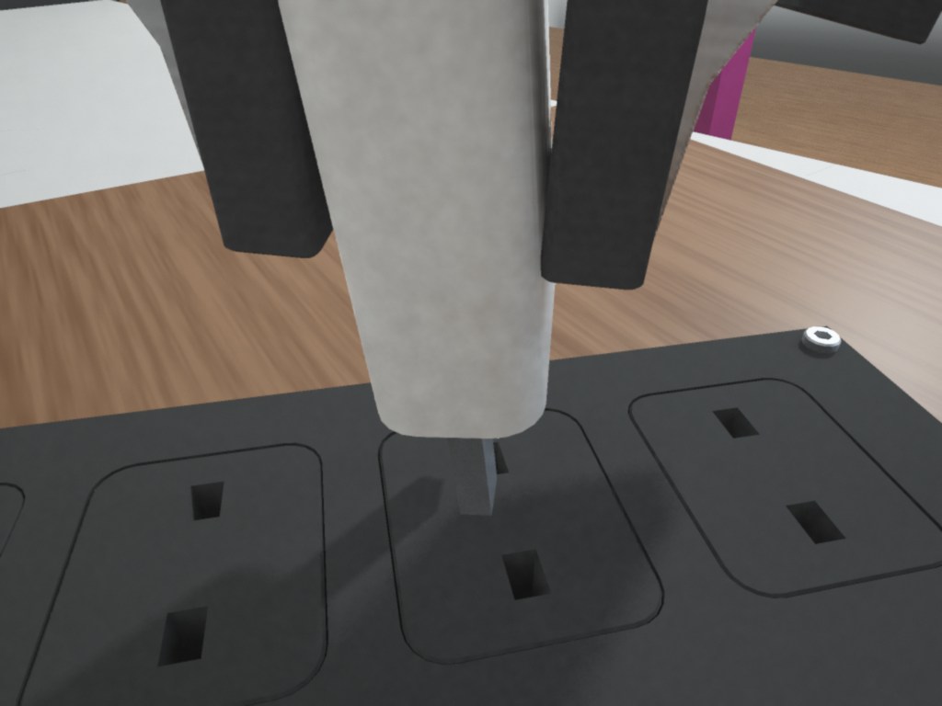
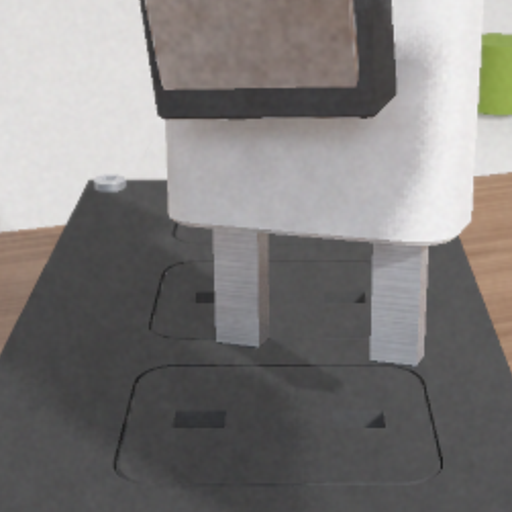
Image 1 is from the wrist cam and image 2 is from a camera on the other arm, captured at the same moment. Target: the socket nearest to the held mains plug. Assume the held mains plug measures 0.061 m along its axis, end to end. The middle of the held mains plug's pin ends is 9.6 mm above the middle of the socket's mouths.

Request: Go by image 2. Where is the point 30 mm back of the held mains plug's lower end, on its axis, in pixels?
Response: [319, 126]
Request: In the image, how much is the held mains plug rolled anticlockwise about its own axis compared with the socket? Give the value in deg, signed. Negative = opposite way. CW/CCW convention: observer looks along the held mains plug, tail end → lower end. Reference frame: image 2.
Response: -20
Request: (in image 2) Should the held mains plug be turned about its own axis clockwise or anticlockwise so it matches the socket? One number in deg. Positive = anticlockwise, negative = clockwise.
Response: 20
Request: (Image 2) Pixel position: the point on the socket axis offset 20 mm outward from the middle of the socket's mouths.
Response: [278, 284]
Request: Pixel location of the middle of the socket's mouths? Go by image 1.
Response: [505, 511]
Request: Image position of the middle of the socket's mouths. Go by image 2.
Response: [279, 419]
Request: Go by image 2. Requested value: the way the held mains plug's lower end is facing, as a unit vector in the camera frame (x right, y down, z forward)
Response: [0.00, 0.93, 0.38]
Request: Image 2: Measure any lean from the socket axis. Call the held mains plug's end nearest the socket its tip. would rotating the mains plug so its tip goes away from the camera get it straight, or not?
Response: yes
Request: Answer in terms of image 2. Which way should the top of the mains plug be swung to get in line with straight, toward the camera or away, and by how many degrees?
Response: Toward the camera, 6°
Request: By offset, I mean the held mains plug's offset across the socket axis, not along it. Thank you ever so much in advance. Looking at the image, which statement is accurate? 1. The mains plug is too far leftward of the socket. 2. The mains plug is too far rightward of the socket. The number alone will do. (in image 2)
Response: 2
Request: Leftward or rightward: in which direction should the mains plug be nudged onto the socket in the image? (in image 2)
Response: Leftward
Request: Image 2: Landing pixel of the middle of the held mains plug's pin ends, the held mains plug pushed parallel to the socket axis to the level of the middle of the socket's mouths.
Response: [317, 414]
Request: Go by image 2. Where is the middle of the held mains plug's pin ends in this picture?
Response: [318, 352]
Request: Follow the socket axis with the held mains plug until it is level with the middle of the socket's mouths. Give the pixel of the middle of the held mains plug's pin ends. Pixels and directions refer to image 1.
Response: [488, 486]
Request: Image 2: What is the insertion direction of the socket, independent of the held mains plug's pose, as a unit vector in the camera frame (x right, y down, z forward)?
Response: [-0.01, 0.88, 0.47]
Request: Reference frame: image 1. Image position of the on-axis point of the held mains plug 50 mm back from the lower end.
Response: [447, 73]
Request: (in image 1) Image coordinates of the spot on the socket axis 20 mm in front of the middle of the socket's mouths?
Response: [509, 405]
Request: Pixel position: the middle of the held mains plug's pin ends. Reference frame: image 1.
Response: [489, 439]
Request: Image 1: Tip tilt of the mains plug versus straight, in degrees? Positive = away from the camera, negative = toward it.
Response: +2°
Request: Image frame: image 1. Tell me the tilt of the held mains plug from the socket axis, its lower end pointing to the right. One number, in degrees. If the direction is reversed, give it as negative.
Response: 6
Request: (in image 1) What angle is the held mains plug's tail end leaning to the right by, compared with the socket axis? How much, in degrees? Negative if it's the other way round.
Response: -6
